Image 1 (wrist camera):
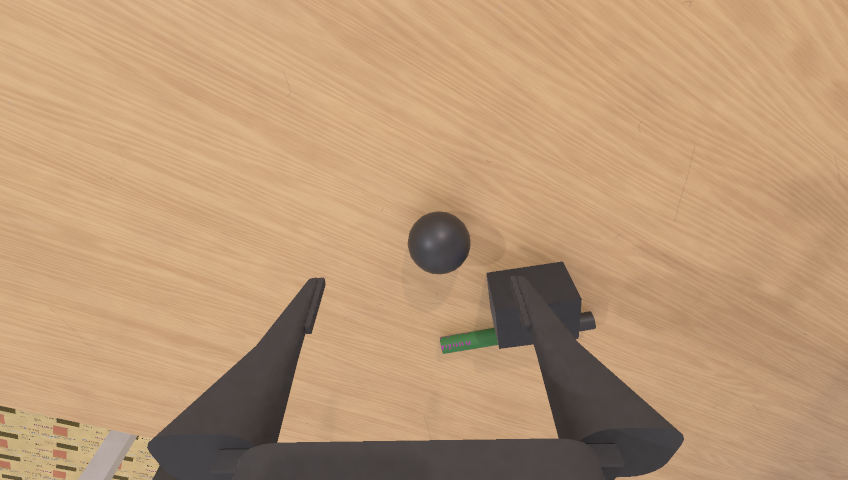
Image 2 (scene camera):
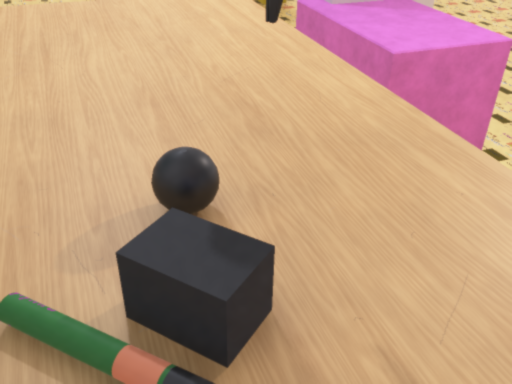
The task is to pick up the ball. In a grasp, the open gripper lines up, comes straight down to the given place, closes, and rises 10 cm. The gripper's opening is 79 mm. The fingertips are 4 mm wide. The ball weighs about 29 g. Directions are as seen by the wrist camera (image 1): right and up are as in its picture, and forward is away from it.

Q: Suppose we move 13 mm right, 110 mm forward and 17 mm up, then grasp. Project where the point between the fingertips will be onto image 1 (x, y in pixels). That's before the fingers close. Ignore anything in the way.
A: [437, 240]

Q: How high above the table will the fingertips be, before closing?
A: 22 mm

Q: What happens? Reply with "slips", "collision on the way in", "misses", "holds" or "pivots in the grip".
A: holds

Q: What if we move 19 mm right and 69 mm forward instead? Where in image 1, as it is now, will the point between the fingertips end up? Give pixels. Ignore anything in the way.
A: [450, 268]

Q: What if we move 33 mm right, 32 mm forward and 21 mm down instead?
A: [483, 313]

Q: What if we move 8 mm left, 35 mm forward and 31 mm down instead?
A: [402, 331]

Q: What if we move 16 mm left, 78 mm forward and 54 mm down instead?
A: [394, 351]

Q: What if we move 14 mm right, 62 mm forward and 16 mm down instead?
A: [443, 296]

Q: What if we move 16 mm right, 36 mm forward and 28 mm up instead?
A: [450, 218]

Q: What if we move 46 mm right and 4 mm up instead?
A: [524, 270]

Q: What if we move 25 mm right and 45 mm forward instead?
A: [464, 271]
